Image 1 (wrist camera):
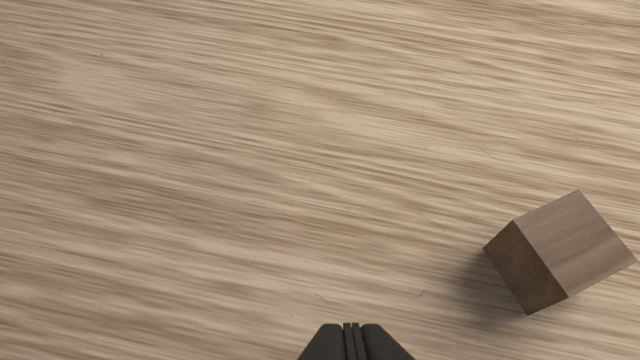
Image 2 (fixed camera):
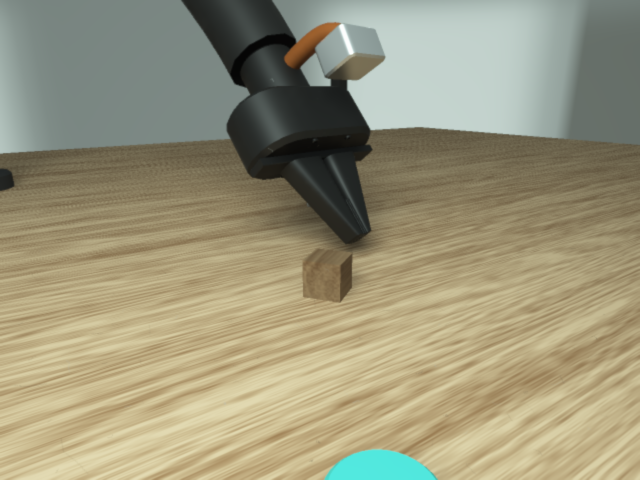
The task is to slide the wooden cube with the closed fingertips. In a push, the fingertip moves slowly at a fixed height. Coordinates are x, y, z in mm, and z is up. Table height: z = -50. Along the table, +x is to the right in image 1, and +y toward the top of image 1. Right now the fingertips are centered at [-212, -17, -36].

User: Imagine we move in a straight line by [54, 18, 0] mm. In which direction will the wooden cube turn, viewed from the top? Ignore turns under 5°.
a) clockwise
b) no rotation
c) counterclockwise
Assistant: c

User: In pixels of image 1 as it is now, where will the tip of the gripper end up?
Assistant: [547, 282]

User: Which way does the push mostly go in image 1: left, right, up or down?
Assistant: right
